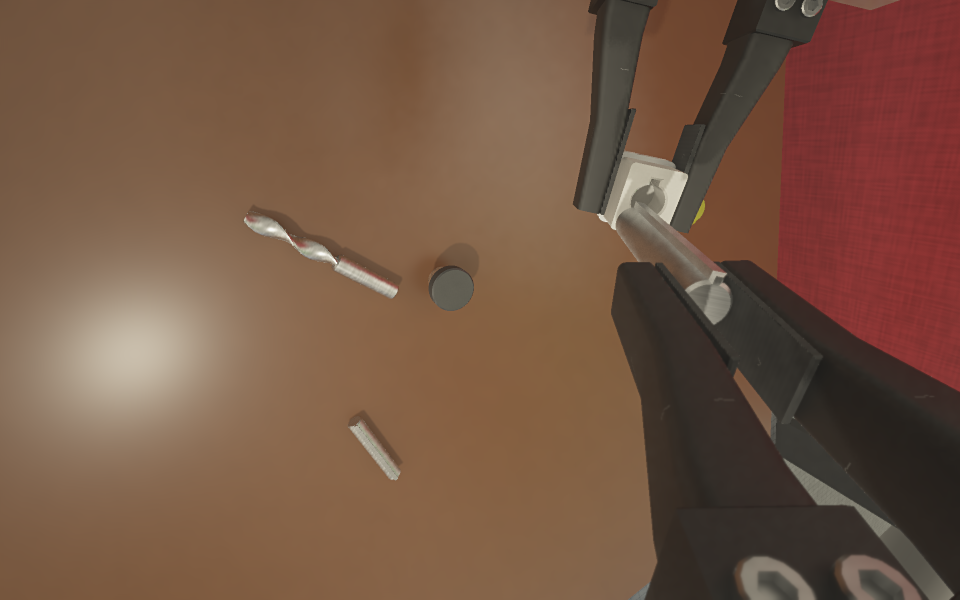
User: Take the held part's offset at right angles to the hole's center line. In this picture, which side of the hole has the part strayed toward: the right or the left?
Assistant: It has strayed toward the left.
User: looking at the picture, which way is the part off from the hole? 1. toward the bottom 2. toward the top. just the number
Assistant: 1
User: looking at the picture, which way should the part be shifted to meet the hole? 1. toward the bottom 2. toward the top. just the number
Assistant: 2
